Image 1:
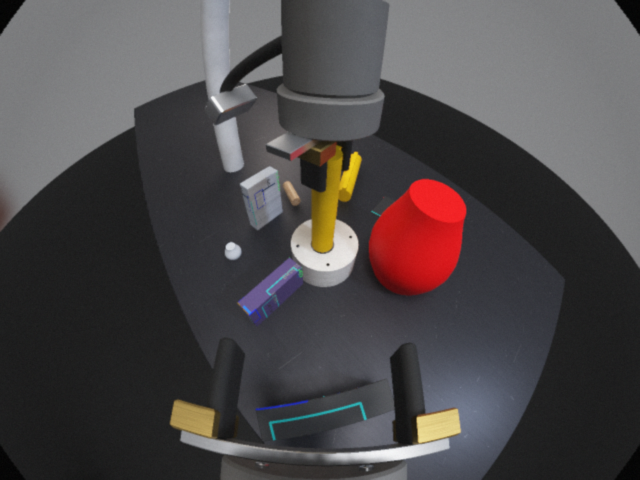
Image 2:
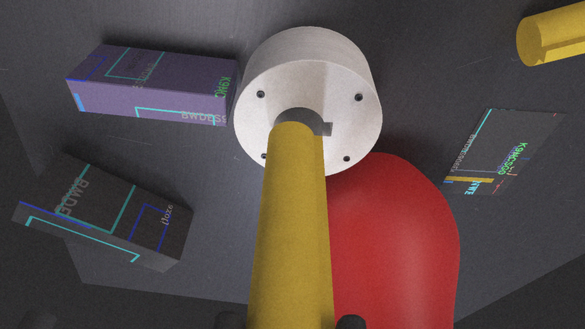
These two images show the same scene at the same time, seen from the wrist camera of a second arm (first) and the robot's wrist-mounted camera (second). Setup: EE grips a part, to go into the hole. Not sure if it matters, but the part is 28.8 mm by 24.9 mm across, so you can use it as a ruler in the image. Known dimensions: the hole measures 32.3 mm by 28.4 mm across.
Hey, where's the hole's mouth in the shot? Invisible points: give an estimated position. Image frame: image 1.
(322, 244)

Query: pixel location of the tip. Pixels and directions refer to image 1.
(322, 243)

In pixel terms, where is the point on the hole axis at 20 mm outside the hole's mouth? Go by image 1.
(323, 233)

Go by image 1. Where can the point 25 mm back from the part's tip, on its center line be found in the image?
(322, 229)

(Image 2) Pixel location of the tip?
(291, 139)

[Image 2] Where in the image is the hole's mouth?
(299, 128)

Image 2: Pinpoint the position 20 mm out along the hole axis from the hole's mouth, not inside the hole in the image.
(298, 153)

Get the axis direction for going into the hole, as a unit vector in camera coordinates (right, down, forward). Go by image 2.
[0.02, -0.70, 0.71]

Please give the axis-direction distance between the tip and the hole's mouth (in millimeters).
7.2

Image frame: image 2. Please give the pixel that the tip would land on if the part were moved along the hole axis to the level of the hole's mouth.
(291, 131)

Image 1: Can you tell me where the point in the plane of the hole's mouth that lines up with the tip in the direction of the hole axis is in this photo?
(321, 247)

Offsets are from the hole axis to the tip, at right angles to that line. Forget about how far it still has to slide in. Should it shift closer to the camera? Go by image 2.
Yes

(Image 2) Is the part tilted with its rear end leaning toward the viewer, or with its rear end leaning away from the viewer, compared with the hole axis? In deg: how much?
0°

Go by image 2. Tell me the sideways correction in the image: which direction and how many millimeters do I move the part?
Right, 4.0 mm

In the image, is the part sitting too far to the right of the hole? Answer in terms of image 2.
No

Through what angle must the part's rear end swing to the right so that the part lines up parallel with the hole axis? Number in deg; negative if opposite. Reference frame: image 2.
0
